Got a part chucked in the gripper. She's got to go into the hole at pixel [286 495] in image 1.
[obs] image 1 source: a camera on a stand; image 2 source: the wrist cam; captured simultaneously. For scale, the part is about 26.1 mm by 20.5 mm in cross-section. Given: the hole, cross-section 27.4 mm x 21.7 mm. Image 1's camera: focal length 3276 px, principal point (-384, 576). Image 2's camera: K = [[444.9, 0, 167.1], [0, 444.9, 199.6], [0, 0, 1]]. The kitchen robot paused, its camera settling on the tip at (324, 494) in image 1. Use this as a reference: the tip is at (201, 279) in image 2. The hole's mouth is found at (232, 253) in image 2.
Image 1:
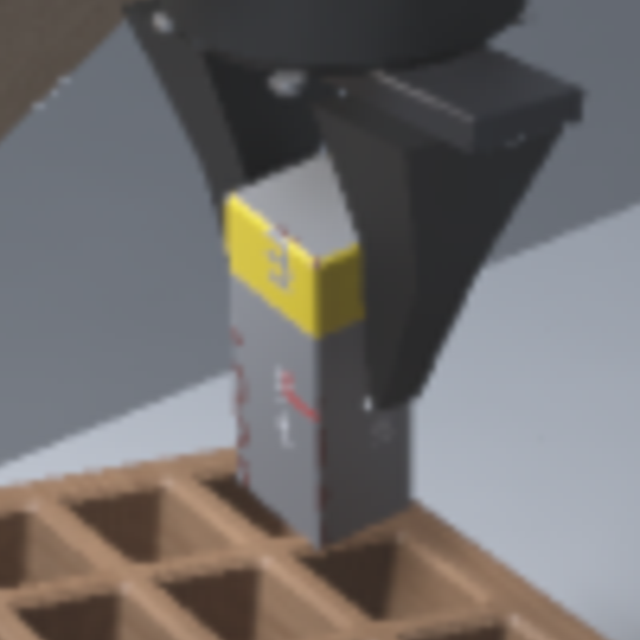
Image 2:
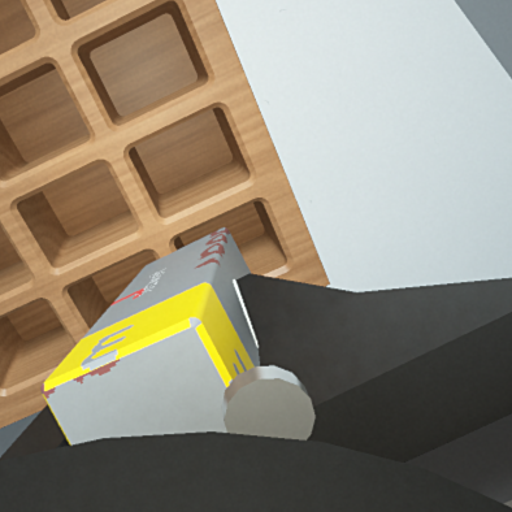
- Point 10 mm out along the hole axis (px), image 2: (239, 268)
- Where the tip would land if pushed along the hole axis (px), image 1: (321, 518)
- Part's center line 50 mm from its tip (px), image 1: (320, 270)
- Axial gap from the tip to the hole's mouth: 5 mm

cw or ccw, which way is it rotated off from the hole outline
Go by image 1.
ccw
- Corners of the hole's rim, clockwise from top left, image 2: (171, 241), (262, 200), (290, 265), (203, 304)
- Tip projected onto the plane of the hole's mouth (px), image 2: (199, 271)

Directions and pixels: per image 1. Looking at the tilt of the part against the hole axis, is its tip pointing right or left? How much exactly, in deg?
Right, 6.0°

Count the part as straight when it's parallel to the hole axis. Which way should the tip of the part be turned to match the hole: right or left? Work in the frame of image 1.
Left

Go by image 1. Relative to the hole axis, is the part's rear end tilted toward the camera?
Yes
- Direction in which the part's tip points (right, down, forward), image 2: [0.19, -0.13, 0.97]

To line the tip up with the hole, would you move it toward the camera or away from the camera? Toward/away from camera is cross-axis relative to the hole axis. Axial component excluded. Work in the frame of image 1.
Away

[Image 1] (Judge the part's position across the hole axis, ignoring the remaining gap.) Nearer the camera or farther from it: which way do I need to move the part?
Farther from it.

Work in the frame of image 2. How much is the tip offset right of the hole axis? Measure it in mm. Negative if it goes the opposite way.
-10

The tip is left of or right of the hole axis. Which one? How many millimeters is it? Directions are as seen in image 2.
Left, 10 mm
